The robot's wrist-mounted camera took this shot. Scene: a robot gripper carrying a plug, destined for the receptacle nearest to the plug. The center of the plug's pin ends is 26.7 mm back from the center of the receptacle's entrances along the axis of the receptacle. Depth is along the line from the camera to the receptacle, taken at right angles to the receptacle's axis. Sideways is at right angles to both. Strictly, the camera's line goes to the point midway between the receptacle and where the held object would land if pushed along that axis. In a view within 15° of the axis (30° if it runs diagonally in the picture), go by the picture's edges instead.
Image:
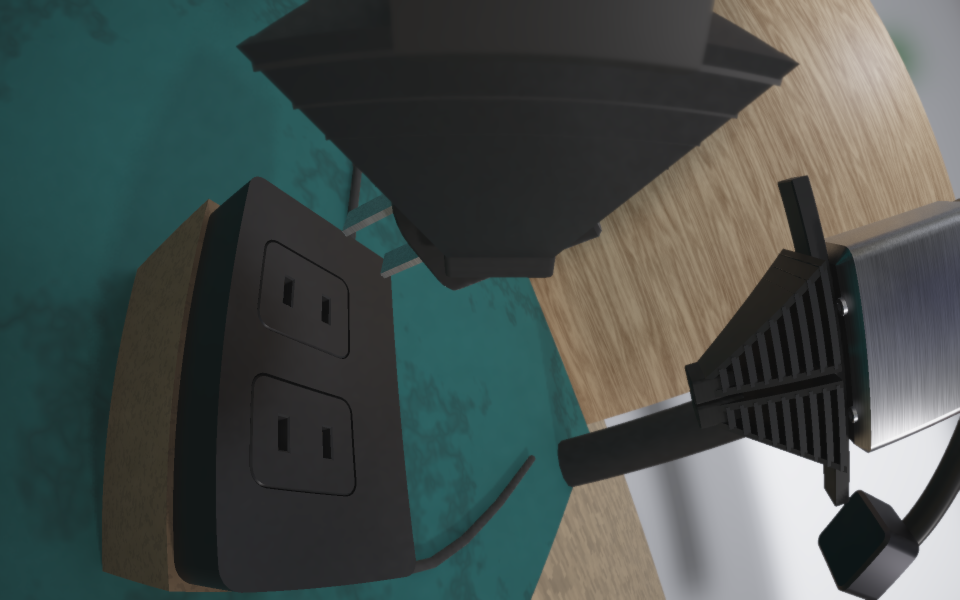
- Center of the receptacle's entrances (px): (308, 300)
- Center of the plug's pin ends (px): (365, 246)
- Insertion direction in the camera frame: [-0.86, 0.35, 0.38]
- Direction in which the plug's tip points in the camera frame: [-0.88, 0.32, 0.34]
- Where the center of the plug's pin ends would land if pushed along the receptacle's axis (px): (281, 293)
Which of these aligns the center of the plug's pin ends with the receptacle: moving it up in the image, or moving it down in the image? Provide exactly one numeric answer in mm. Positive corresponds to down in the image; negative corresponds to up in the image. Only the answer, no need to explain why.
5
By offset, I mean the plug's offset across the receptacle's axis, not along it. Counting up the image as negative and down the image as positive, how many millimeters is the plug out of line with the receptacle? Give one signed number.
-5 mm
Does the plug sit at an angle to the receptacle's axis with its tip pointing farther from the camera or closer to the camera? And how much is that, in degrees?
Closer, 2°
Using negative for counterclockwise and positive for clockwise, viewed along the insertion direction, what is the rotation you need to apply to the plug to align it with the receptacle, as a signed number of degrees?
-17°
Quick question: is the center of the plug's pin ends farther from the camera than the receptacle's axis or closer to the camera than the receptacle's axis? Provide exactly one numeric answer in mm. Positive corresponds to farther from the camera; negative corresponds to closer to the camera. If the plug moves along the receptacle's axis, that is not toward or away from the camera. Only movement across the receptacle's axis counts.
-7
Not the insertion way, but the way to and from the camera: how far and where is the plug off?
7 mm too close to the camera
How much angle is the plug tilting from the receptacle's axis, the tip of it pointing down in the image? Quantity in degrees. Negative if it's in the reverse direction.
-2
